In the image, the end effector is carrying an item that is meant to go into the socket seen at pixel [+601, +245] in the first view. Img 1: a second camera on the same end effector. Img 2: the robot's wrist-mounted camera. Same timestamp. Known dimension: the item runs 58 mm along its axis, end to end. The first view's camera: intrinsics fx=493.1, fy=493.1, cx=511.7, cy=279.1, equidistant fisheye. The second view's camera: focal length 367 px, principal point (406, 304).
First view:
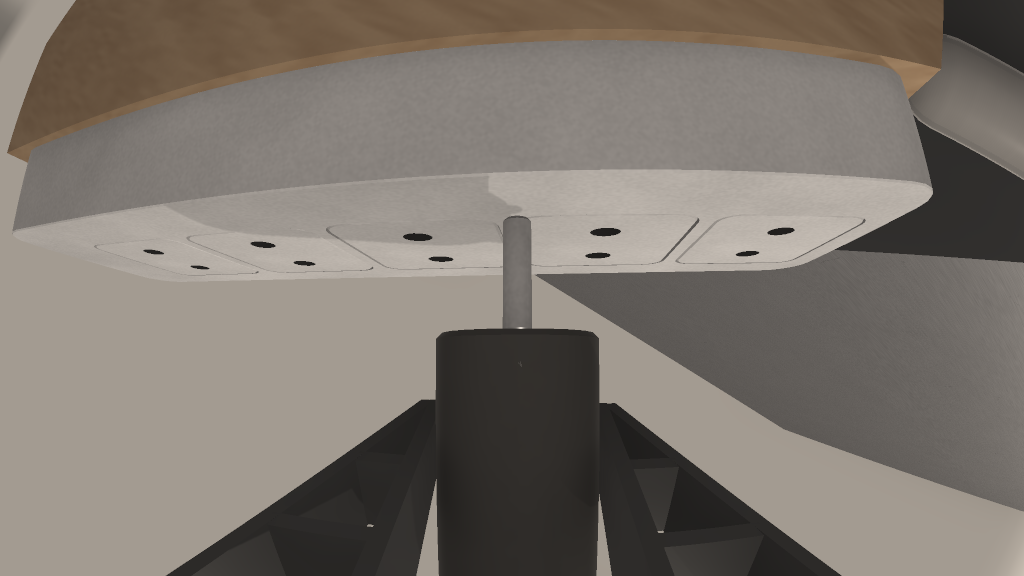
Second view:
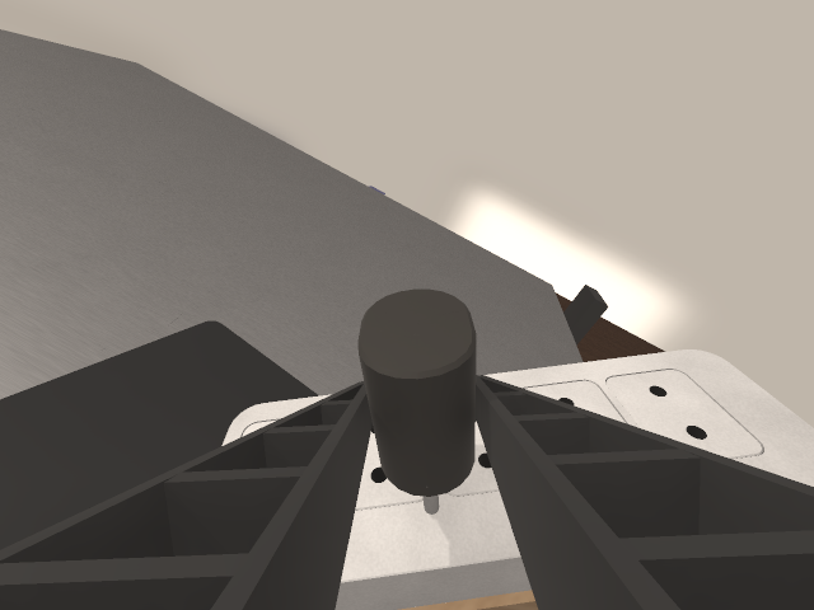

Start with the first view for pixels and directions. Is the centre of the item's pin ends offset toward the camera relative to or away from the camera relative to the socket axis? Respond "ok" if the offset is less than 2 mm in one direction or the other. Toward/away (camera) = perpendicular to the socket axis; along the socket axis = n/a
Toward
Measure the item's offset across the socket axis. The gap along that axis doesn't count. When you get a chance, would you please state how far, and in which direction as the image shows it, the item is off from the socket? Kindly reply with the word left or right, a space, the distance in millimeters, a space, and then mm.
left 15.7 mm
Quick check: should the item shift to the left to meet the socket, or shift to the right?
It should shift to the right.
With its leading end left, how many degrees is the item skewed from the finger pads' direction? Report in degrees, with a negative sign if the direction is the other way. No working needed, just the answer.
1
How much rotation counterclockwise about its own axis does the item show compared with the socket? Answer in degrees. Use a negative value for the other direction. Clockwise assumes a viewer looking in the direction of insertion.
-5
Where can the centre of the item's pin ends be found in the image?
(517, 235)
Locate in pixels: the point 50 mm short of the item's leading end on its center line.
(517, 522)
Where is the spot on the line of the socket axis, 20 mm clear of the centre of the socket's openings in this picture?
(604, 344)
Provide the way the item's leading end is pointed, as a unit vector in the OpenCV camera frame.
[0.00, -0.98, 0.18]
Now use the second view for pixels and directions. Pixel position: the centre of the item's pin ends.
(429, 477)
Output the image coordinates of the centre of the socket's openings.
(378, 449)
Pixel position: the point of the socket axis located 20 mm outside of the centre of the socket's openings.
(370, 409)
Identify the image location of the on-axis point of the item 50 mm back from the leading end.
(418, 352)
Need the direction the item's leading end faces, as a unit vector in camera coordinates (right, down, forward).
[0.09, 0.85, 0.52]
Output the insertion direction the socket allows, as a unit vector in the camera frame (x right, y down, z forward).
[0.09, 0.85, 0.52]
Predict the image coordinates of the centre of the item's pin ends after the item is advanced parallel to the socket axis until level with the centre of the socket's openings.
(429, 480)
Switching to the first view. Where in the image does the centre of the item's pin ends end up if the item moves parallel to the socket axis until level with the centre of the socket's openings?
(517, 227)
